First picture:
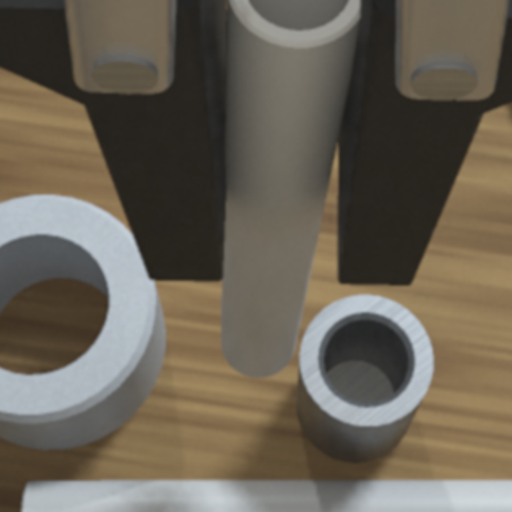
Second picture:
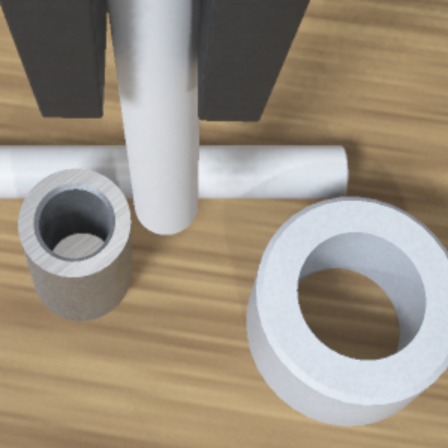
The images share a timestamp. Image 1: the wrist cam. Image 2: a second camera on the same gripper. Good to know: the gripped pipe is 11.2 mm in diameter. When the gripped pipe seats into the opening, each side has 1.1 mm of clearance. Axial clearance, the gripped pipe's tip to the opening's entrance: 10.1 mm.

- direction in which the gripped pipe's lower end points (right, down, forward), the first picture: [-0.05, 0.41, 0.91]
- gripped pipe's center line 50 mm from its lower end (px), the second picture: (159, 85)
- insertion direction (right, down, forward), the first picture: [-0.01, 0.39, 0.92]
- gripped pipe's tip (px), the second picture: (166, 203)
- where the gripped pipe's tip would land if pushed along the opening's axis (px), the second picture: (165, 222)
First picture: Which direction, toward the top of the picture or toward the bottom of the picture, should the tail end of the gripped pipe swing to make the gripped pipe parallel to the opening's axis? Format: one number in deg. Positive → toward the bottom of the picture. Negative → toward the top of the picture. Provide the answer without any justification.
1
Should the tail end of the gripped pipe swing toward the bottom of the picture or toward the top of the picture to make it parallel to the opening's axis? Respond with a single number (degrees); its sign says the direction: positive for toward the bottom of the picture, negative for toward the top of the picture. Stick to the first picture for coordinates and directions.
1
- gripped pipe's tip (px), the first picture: (258, 341)
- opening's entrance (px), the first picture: (366, 359)
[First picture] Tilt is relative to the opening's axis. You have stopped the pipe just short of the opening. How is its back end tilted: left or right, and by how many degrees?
Right, 2°
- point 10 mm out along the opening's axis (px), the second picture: (71, 203)
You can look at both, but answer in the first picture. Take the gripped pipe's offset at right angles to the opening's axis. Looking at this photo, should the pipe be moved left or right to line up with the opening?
It should be moved right.
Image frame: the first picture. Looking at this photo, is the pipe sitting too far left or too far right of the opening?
It's sitting too far left.
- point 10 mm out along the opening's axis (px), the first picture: (371, 342)
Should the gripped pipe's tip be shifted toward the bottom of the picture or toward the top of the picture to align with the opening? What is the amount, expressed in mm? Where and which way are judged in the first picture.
0 mm
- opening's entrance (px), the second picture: (74, 221)
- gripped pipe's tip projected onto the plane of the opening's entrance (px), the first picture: (258, 358)
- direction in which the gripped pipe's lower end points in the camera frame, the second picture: [0.03, 0.48, 0.88]
